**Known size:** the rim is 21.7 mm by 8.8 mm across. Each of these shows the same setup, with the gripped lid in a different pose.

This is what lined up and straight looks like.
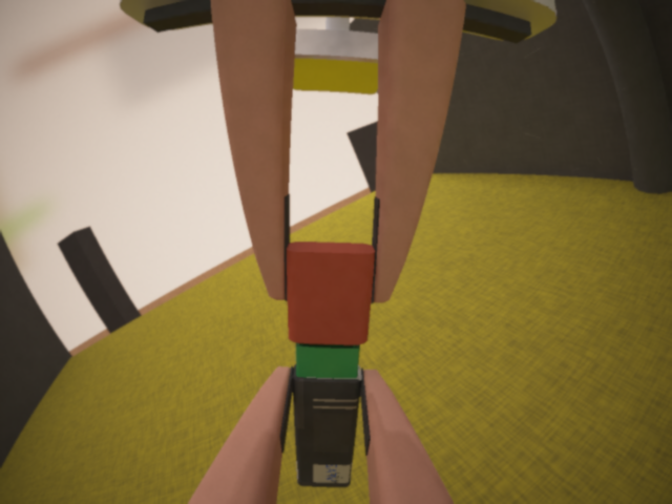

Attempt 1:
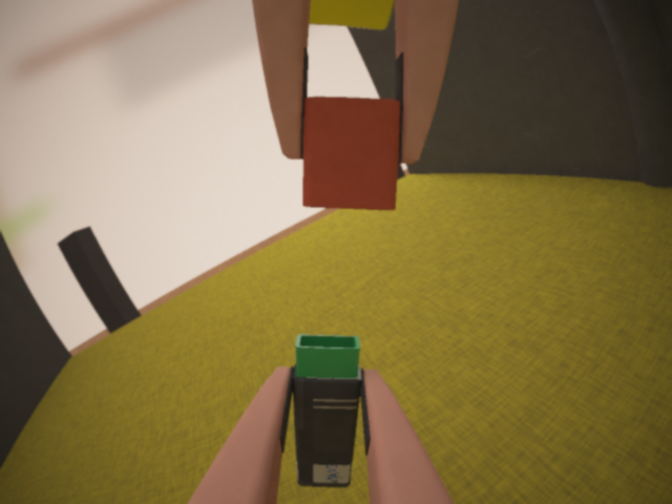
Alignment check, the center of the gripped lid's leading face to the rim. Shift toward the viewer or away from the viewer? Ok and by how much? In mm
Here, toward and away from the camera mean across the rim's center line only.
2.9 mm away
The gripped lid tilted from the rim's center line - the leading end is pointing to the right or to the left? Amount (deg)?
0 deg
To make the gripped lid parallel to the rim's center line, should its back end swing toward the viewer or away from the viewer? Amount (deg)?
0 deg
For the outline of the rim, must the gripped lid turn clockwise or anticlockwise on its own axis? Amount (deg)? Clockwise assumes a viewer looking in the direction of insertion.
2 deg anticlockwise
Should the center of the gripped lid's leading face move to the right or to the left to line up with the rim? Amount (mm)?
4.9 mm left

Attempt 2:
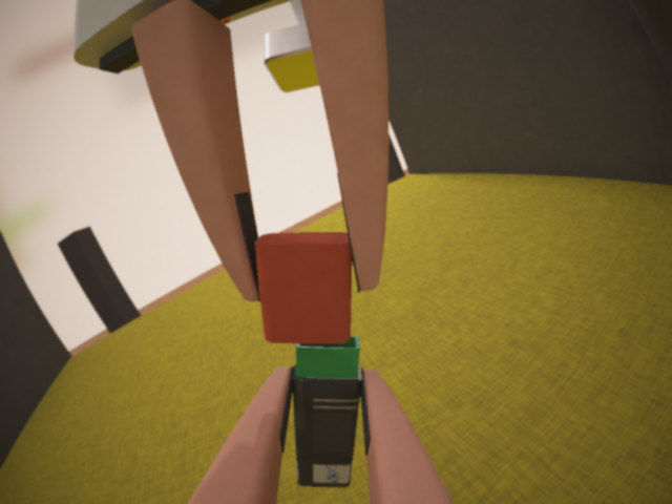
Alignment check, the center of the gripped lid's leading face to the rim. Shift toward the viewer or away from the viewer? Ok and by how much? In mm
7.1 mm away
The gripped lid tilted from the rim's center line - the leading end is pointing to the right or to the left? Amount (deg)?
2 deg right
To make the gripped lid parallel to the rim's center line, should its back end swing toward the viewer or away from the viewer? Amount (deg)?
2 deg away
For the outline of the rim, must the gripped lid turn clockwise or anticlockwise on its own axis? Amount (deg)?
1 deg clockwise
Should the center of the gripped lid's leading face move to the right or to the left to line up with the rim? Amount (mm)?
6.6 mm right

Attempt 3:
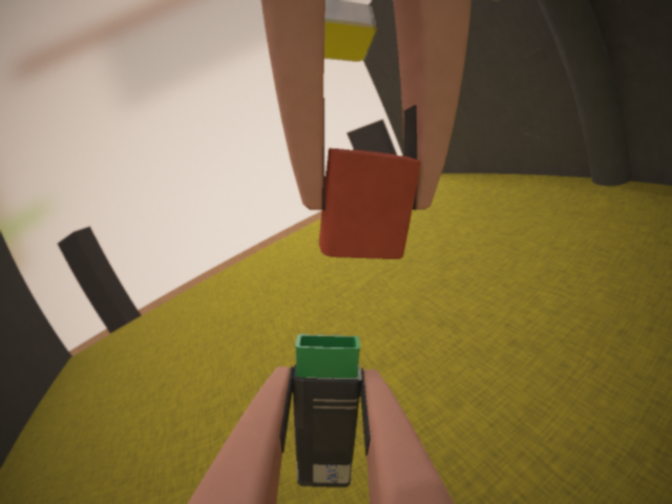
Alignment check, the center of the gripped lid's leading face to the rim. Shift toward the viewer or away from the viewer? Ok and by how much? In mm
3.0 mm toward
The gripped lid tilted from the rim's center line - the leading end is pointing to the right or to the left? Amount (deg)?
5 deg left
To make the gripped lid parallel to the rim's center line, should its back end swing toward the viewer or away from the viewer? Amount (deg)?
8 deg away
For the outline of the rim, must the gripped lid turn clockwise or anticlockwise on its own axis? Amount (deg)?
9 deg clockwise
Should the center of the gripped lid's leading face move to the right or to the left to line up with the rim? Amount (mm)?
9.4 mm left

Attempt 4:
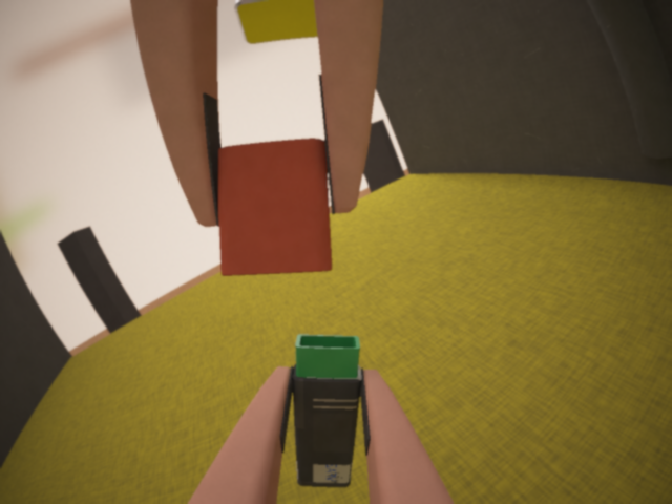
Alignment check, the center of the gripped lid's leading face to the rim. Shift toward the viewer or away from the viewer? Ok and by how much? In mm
22.3 mm away
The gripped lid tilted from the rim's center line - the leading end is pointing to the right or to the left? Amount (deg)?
4 deg right
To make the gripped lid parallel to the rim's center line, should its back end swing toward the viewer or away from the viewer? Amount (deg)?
15 deg toward
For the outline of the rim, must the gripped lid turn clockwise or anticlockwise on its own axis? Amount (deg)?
0 deg
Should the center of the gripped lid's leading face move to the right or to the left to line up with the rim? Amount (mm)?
14.2 mm right

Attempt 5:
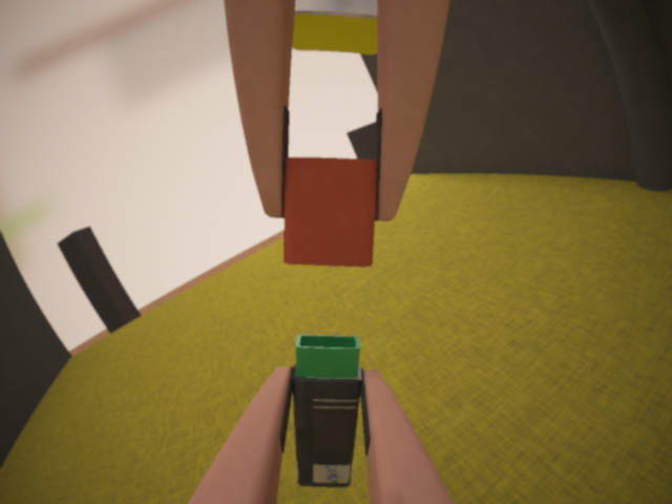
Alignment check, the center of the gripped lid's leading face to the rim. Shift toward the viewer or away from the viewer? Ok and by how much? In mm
2.3 mm away
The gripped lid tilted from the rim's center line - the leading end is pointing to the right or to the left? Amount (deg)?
0 deg
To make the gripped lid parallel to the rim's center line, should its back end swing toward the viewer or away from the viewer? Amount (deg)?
6 deg toward
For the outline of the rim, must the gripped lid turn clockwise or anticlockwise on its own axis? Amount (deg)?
0 deg
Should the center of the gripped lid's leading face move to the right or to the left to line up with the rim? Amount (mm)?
0.7 mm right

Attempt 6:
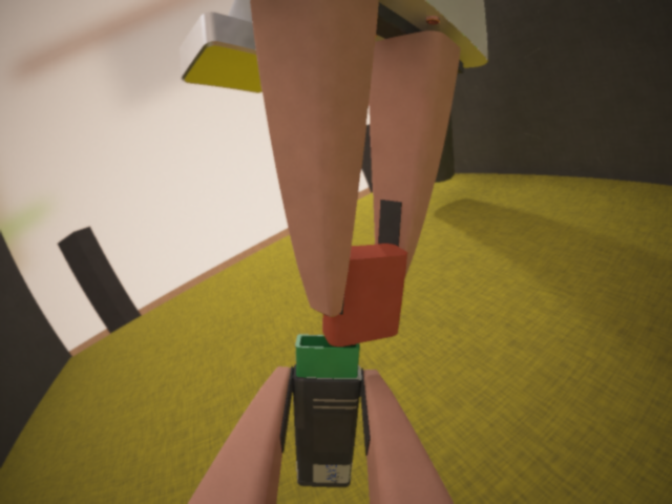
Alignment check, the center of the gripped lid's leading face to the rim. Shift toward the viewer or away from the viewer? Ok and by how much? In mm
6.3 mm toward
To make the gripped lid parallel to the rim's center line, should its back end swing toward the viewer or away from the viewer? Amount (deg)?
3 deg away
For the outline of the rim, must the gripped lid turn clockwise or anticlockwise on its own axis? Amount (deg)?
19 deg clockwise
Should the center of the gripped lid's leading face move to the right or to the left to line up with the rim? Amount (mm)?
11.2 mm left

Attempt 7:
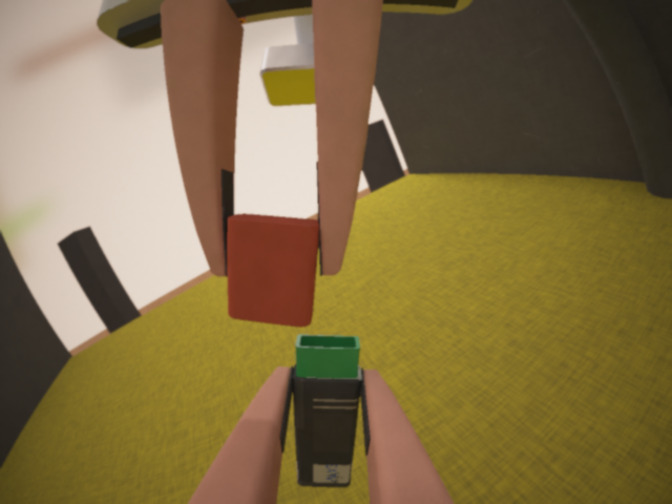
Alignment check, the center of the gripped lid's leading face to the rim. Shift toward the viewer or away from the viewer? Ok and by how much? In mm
2.7 mm away
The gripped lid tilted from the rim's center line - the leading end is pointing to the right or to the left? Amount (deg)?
4 deg left
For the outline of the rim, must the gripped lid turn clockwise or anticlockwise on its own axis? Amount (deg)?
2 deg anticlockwise
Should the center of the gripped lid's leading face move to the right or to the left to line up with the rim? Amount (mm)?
18.7 mm right
